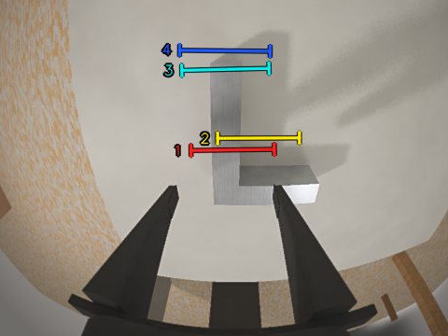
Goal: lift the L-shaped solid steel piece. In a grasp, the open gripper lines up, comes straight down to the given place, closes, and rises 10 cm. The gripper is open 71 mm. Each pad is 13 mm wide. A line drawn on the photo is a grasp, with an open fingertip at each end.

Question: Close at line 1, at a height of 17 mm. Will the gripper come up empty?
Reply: No
